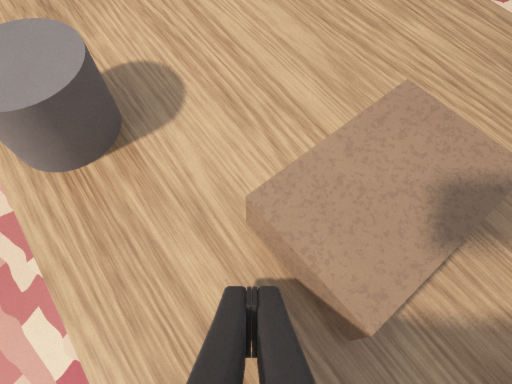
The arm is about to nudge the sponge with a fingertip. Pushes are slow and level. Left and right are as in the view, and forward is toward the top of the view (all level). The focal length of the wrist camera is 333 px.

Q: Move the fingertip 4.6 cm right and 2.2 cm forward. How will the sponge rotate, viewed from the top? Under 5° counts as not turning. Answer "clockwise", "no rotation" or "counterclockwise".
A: counterclockwise

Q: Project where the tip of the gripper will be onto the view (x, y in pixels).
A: (361, 256)

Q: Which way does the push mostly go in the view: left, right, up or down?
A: right

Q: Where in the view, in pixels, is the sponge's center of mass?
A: (381, 197)

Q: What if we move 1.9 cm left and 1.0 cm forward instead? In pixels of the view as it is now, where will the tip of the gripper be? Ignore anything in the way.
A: (205, 284)
